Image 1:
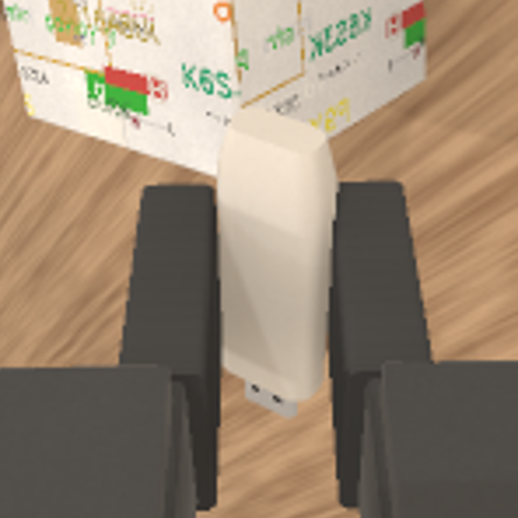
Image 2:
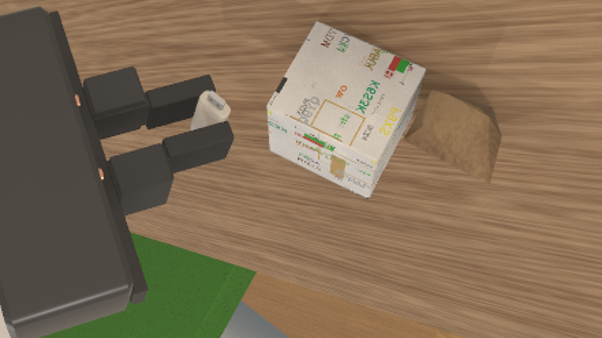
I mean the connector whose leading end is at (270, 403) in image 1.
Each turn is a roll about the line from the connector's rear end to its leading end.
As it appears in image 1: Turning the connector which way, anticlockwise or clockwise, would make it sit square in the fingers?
anticlockwise
